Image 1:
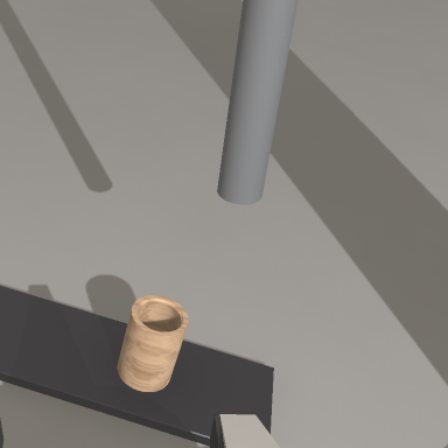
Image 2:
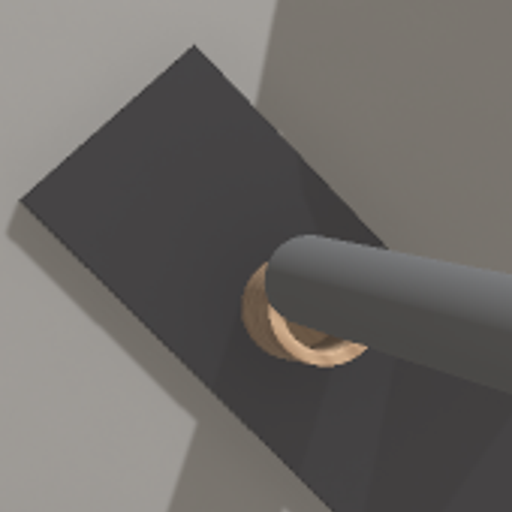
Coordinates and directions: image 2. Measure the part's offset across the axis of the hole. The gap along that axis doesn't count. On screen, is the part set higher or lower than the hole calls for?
higher

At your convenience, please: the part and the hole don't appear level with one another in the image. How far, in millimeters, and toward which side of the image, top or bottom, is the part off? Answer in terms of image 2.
Toward the top, 3.6 mm

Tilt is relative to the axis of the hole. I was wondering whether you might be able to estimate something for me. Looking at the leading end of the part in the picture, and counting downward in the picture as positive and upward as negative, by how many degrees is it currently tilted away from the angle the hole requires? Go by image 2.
-5°

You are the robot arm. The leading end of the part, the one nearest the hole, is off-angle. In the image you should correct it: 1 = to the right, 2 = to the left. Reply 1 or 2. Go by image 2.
1

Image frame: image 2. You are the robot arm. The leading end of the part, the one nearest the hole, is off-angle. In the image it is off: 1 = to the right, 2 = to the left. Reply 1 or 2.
2

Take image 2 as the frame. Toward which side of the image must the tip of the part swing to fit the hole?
Right

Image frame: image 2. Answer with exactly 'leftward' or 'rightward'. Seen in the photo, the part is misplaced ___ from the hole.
leftward

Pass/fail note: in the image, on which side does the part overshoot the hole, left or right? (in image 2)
Left

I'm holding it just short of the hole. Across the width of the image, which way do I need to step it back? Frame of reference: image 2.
To the right.
